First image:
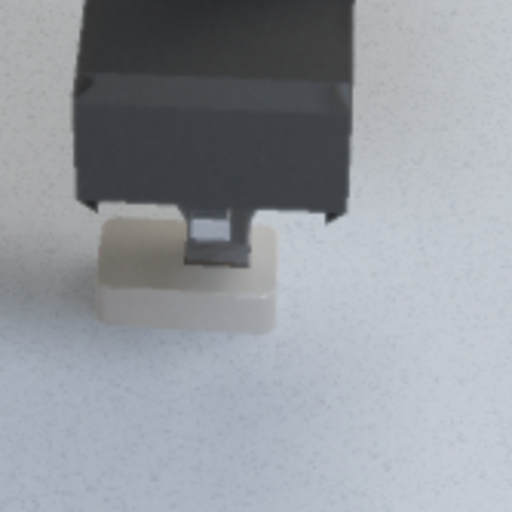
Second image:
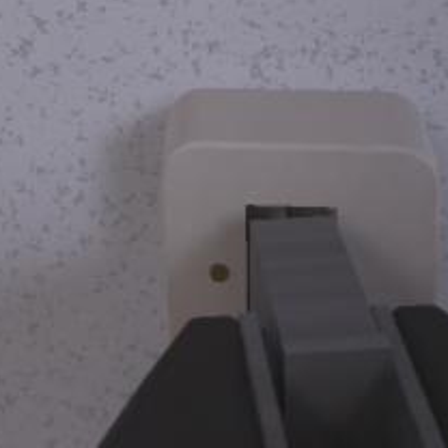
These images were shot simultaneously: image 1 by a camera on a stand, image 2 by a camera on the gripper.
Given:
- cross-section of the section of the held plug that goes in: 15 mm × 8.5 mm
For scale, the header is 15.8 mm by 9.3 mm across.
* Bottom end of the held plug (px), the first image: (218, 249)
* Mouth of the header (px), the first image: (217, 254)
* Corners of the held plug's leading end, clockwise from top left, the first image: (188, 235), (250, 238), (249, 264), (186, 260)
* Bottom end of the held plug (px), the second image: (290, 282)
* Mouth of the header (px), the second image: (291, 274)
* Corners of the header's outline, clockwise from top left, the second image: (245, 204), (337, 207), (336, 342), (247, 338)
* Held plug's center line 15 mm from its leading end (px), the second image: (323, 388)
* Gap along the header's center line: 1.5 mm
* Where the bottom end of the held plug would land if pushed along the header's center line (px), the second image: (290, 272)
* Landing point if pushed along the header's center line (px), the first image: (218, 254)

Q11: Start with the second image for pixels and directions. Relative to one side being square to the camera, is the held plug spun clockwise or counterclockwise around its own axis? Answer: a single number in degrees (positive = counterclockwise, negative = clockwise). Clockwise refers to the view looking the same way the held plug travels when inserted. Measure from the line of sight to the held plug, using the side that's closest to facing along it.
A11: -15

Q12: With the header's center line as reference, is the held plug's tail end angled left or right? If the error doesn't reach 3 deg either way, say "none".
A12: Right

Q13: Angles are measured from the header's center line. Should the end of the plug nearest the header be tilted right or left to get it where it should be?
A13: right

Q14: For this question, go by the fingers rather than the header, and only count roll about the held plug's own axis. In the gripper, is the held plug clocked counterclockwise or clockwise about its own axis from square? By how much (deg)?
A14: 0 deg

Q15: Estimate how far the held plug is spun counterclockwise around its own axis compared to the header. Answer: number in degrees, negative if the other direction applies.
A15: 0
